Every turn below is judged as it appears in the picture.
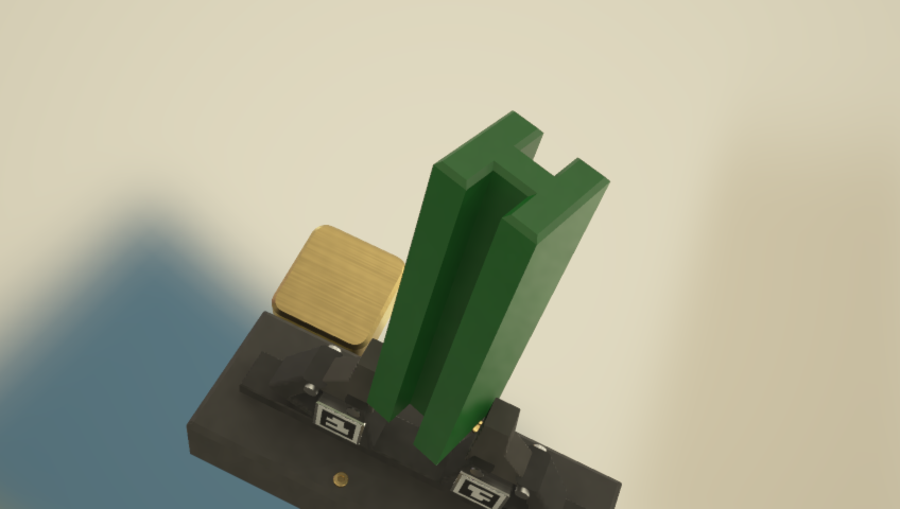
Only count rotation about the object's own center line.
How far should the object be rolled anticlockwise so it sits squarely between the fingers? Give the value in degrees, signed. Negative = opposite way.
+18
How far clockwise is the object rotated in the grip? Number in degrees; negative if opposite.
+18
